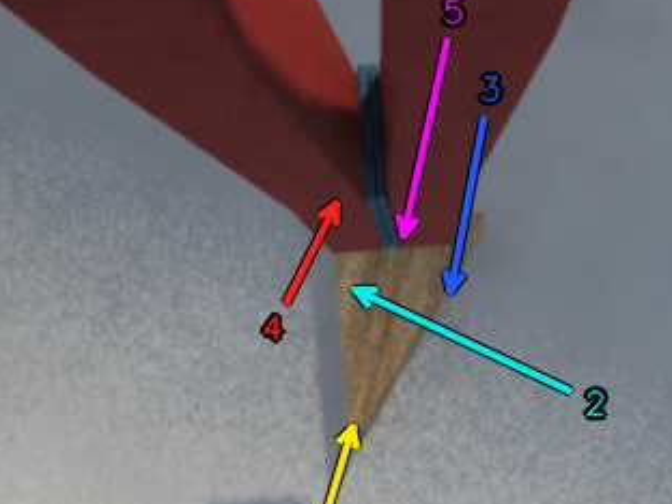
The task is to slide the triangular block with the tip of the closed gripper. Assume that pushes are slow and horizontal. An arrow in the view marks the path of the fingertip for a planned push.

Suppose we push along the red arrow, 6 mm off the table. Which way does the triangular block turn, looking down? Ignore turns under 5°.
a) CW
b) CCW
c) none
a

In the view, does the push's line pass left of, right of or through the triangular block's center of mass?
Left of it

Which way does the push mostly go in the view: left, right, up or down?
up
